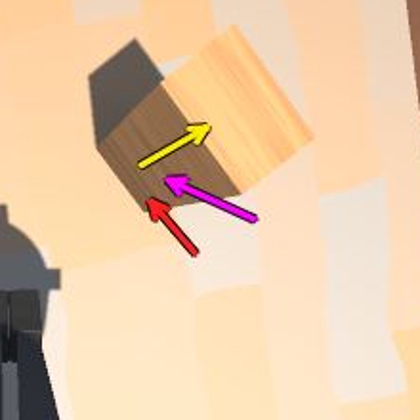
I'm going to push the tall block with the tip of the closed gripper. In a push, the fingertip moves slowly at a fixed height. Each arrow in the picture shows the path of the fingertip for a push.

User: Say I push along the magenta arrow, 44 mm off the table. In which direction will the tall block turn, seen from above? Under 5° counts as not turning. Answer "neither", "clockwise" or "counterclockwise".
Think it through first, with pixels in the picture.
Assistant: The push goes from [254, 219] to [168, 180].
In the picture, it goes mostly left.
The center of mass is at [176, 144]. Projected to the push's height, it's at [169, 148].
The push's line passes below the center of mass.
Pushing left, below the center of mass, turns it clockwise.
Answer: clockwise
